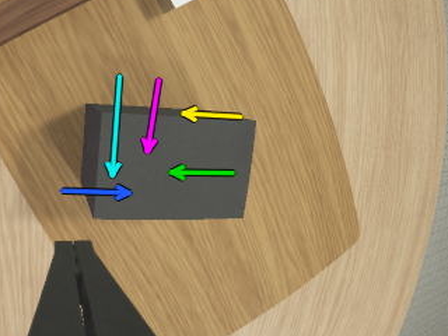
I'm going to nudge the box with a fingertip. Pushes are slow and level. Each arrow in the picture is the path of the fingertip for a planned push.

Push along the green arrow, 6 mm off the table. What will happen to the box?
It slides, and turns clockwise by about 10° (seen from above).
